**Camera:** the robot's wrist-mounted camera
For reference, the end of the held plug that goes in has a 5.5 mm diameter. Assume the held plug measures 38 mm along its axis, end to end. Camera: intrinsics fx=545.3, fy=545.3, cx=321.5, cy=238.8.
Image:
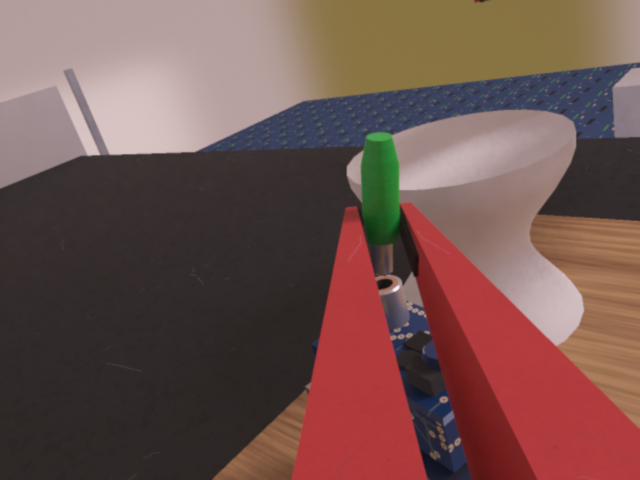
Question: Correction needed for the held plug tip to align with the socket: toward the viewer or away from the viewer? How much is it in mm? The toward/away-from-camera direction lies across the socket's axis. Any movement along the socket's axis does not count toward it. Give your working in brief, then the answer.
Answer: Bottom at x=382, y=272, socket at x=382, y=284
Gap along the axis ≈ 5.8 mm
Pushed straight in, it lands at x=386, y=290
Its miss has a component of 7.1 px toward the viewer
Scale that way ≈ 1.81 px/mm
Offset = 7.1 / 1.81 = 3.9 mm
So: Away, 3.9 mm

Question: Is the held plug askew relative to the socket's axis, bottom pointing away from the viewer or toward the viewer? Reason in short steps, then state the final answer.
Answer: If it were straight, the held plug would be seen about 62° from end-on
It's seen about 57° from end-on
Its rear end leans 62 - 57 = 5° toward the viewer, so its bottom points away from the viewer
So: Away

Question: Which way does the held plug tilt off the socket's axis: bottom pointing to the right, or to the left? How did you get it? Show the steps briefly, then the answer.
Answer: Bottom at x=382, y=272
30 mm back along its center line: x=379, y=168
If it were straight, that would be at x=356, y=168
The difference has a component of 22.3 px to the right
At about 4.1 px/mm, that's 22.3 / 4.1 = 5.4 mm
Its rear end leans asin(5.4 / 30) = 10° that way, so its bottom points to the left
So: Left
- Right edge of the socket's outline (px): x=393, y=281
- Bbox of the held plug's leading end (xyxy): [375, 268, 389, 276]
